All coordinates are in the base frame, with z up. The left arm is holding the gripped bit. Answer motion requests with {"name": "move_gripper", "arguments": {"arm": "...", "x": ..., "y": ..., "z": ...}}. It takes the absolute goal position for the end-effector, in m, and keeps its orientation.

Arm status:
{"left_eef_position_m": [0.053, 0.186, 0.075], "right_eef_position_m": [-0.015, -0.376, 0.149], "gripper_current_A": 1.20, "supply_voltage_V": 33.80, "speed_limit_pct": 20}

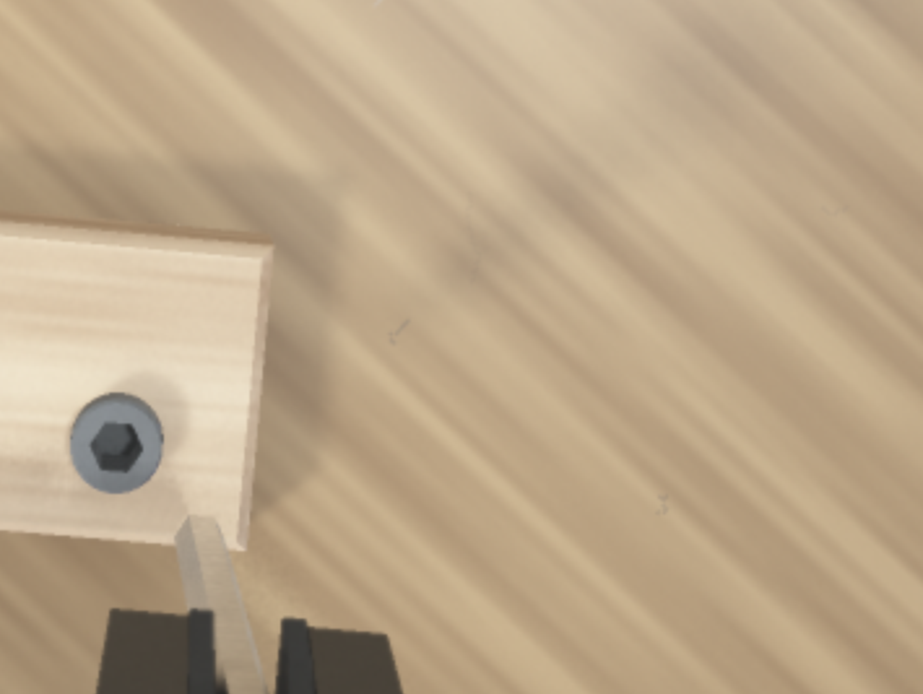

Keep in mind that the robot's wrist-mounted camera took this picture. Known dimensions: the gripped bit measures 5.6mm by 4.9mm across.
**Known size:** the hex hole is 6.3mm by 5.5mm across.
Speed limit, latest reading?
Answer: 20%
